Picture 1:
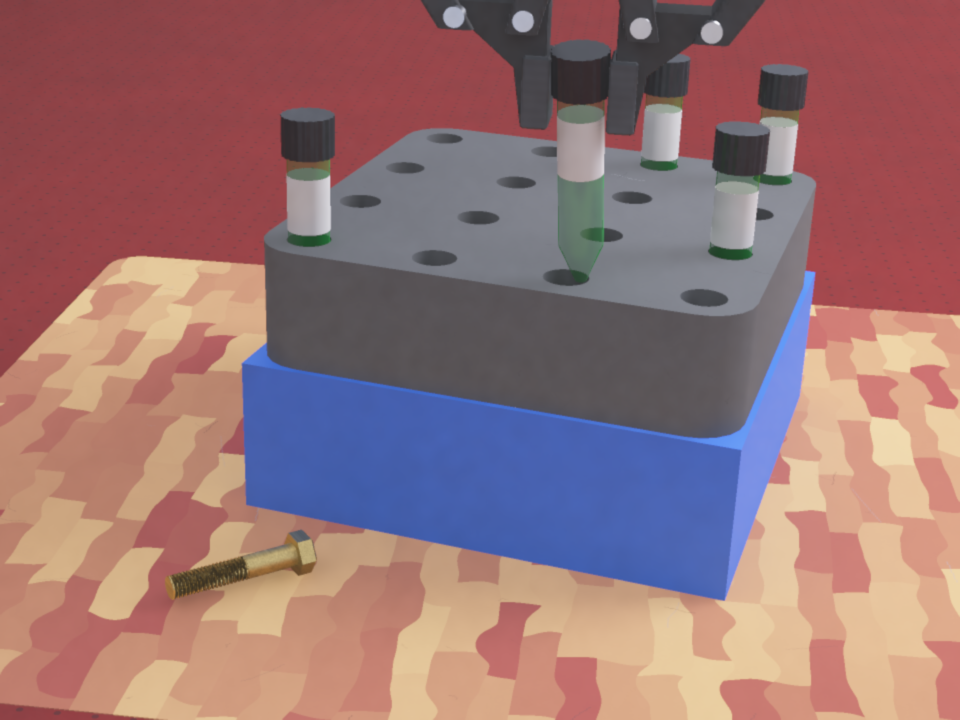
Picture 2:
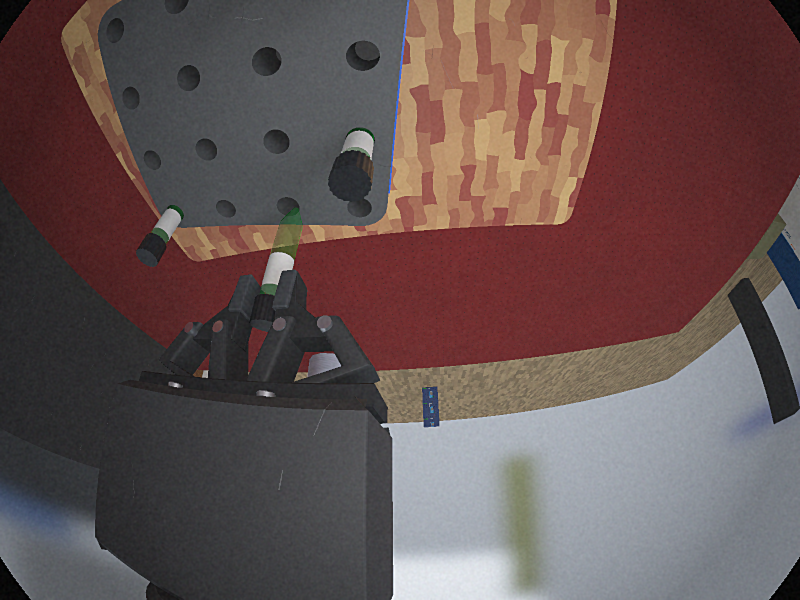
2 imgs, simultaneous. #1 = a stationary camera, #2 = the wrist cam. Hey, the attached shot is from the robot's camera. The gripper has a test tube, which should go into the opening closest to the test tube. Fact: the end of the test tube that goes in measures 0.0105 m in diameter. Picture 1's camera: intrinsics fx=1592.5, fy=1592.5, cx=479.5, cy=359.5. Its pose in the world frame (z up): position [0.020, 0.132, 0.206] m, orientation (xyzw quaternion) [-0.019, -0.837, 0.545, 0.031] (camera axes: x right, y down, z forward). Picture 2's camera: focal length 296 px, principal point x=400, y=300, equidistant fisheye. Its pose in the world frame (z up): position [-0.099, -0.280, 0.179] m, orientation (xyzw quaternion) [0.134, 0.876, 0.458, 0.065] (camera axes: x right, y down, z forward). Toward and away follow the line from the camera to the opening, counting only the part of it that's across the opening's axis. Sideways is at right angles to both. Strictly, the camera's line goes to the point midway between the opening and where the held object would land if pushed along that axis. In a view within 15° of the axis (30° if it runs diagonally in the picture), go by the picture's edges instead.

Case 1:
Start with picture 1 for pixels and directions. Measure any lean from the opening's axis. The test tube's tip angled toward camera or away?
away

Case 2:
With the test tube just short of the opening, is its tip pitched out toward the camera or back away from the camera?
Back away from the camera

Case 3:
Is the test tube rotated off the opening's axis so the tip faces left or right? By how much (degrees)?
right, 3°

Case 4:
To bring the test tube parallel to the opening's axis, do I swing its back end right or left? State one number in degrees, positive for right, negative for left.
3

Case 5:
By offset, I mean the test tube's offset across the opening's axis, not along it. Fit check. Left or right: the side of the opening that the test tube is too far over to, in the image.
Right

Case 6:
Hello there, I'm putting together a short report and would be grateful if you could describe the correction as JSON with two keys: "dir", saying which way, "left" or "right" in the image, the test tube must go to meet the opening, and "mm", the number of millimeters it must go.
{"dir": "left", "mm": 3.5}

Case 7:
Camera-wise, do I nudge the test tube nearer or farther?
farther

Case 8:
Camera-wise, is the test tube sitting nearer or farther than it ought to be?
nearer
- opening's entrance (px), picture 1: x=566, y=277
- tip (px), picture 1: x=580, y=279
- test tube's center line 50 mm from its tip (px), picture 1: x=580, y=81
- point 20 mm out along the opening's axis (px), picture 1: x=570, y=197
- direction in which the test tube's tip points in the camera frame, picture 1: [0.03, 0.85, 0.53]
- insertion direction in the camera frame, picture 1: [-0.03, 0.91, 0.40]
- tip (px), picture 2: x=296, y=209
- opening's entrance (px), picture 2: x=288, y=206
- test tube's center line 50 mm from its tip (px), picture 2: x=269, y=308
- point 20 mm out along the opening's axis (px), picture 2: x=276, y=236
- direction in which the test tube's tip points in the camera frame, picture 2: [0.02, -0.90, 0.44]
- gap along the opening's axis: 0.4 mm
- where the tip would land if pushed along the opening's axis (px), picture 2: x=296, y=208
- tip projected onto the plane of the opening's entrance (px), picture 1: x=580, y=281
